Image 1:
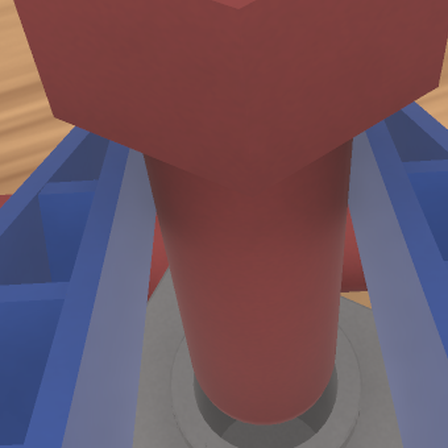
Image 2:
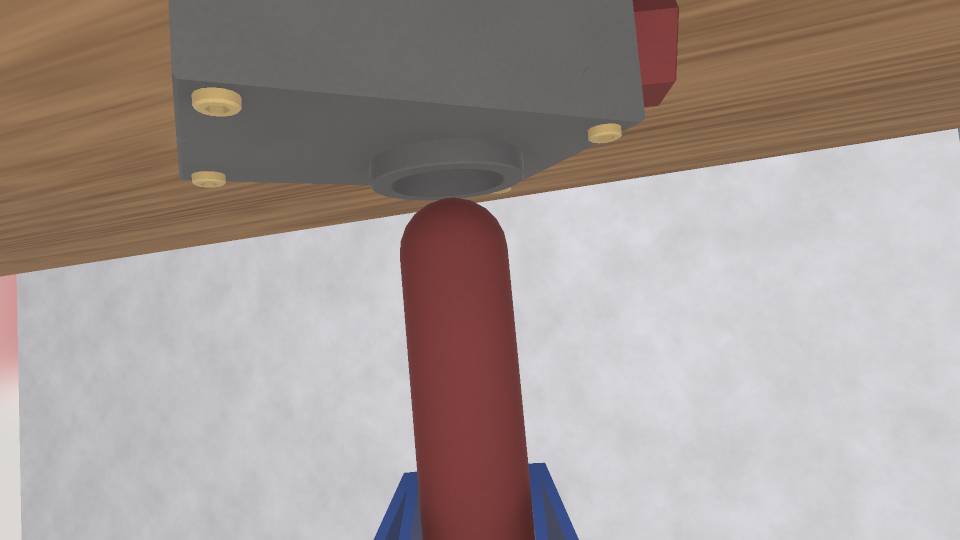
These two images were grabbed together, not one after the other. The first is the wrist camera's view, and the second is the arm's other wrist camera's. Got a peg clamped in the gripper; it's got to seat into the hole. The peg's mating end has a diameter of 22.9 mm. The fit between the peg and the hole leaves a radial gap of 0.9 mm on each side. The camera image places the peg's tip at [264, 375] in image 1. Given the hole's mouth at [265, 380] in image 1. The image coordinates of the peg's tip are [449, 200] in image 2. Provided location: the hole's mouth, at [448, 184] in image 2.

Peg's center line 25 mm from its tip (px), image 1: [260, 313]
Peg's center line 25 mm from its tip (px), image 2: [459, 316]

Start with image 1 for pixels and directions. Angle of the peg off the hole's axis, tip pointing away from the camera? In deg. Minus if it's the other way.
0
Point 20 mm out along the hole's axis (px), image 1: [262, 333]
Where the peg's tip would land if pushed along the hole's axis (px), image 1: [265, 383]

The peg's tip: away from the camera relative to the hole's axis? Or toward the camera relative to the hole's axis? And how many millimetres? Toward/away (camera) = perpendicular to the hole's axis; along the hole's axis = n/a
Toward, 1 mm
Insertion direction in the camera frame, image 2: [-0.08, -0.99, 0.08]
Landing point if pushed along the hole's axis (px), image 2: [448, 183]
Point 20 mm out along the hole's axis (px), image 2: [455, 276]
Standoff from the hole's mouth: 4 mm

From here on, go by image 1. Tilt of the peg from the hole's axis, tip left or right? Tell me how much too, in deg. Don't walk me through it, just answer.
0°

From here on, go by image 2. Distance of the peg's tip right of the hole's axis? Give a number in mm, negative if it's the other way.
0
